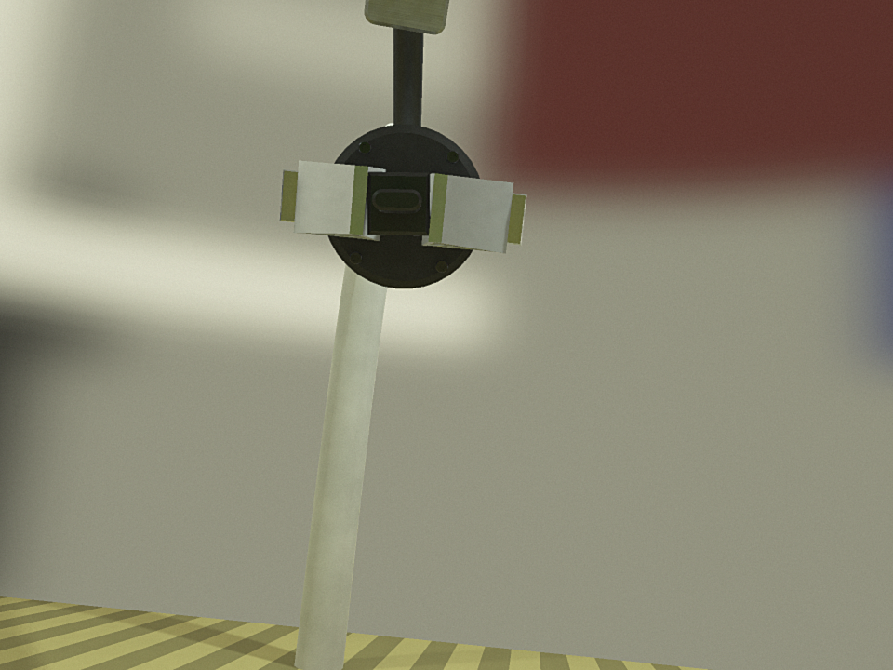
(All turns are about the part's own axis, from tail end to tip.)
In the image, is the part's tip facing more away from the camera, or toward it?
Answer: toward

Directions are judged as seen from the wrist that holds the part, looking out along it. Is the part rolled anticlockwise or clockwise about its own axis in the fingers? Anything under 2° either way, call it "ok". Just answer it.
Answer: clockwise
